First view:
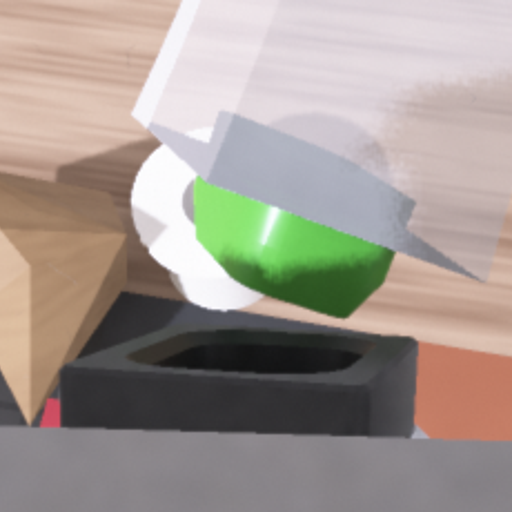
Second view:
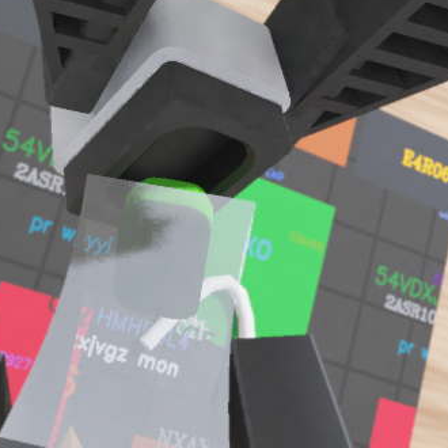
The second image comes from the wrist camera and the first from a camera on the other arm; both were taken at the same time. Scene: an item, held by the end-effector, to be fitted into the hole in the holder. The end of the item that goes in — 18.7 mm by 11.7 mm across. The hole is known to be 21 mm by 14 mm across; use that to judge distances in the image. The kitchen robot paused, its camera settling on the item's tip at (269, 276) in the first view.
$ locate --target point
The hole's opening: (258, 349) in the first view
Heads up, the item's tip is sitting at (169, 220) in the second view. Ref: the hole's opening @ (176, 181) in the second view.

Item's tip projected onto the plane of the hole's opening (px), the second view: (164, 190)
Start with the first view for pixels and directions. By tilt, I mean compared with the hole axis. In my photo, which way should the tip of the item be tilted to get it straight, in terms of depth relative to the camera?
Toward the camera
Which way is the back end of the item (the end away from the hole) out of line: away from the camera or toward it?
Toward it
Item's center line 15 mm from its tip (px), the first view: (343, 76)
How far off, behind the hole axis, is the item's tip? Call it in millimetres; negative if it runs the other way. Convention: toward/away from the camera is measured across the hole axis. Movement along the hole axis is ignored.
3
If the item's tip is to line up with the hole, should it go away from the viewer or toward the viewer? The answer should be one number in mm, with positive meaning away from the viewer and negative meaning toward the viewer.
-3
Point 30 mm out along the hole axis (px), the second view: (211, 385)
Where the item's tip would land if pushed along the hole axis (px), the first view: (268, 345)
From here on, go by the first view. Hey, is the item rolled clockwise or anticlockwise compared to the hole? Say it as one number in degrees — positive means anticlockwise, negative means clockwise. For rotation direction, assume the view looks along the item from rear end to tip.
31.6
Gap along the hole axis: 5 mm
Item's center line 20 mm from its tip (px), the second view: (146, 334)
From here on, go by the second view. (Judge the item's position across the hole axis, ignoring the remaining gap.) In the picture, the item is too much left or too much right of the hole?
Too much left
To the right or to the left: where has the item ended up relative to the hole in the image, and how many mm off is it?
To the left, 2 mm
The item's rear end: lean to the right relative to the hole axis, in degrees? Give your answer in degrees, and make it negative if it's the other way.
-14.2
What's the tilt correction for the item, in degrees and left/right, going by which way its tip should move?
14.2° left
